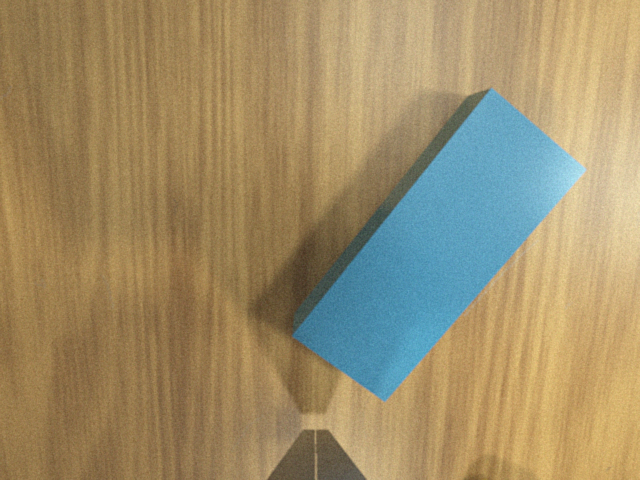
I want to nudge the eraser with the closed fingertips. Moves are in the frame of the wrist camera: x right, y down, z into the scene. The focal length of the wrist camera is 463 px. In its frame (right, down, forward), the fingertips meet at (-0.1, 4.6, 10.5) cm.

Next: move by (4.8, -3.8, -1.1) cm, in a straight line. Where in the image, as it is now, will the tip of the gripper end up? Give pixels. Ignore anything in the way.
(554, 279)

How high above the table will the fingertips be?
1.1 cm

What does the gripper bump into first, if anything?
The eraser

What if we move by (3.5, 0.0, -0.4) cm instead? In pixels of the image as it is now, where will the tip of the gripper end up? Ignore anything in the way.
(477, 452)
